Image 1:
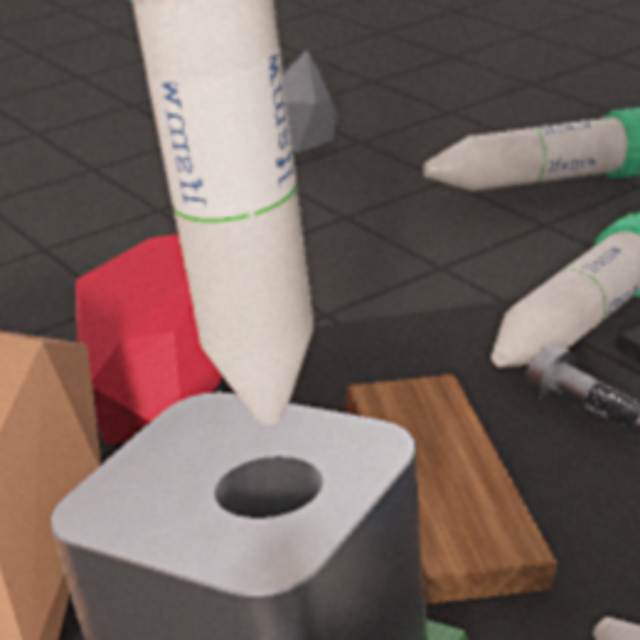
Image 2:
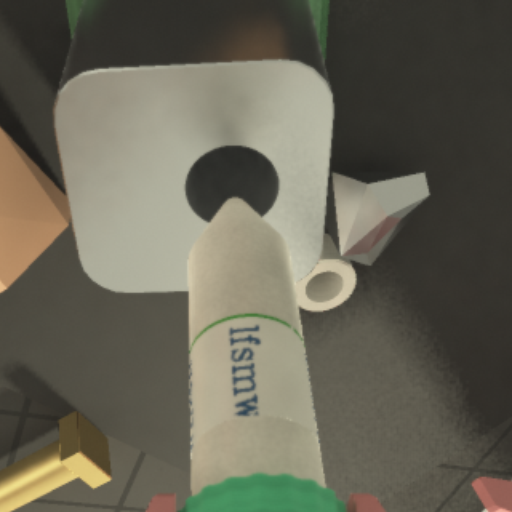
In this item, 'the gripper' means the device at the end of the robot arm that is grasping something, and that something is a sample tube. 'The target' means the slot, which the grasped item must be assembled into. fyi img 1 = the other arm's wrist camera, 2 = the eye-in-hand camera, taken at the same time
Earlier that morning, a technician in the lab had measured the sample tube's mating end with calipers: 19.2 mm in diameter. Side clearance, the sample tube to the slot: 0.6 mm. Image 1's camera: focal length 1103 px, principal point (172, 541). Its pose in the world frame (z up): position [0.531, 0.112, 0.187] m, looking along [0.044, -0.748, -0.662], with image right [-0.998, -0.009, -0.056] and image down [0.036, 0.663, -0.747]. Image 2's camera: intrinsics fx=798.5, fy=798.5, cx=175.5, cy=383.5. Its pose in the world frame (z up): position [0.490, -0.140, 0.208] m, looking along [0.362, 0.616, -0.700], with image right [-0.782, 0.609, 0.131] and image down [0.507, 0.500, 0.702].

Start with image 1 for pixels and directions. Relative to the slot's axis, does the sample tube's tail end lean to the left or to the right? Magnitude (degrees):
0 degrees
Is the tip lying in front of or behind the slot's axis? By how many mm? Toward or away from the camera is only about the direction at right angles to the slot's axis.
2.8 mm behind
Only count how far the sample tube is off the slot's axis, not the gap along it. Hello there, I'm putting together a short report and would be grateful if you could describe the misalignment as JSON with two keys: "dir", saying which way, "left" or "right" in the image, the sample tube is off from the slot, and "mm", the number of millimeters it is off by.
{"dir": "right", "mm": 2.3}
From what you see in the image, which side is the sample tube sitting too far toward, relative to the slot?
The right
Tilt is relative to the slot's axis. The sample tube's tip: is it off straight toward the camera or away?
Away, by 3°.
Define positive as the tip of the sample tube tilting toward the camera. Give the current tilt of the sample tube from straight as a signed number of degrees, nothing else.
-3
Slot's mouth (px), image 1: (268, 486)
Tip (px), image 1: (270, 416)
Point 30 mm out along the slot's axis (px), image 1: (245, 341)
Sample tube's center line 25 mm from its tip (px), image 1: (250, 291)
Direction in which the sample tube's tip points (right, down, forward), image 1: [0.19, 0.76, 0.62]
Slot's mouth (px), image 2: (232, 188)
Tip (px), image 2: (234, 207)
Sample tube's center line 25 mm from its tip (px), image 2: (241, 289)
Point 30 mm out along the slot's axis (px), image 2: (236, 273)
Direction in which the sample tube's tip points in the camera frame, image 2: [0.00, -0.74, 0.67]
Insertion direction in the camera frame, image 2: [0.02, -0.72, 0.70]
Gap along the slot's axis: 13.0 mm
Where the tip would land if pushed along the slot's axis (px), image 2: (232, 173)
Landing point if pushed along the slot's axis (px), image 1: (279, 476)
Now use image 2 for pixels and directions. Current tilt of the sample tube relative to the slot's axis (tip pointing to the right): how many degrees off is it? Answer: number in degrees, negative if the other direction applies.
-1
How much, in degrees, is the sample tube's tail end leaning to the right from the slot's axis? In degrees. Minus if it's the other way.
1
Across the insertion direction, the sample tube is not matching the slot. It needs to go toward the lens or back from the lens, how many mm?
Back from the lens, 3.6 mm.
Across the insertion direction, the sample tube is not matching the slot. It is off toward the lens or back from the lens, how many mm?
Toward the lens, 3.6 mm.
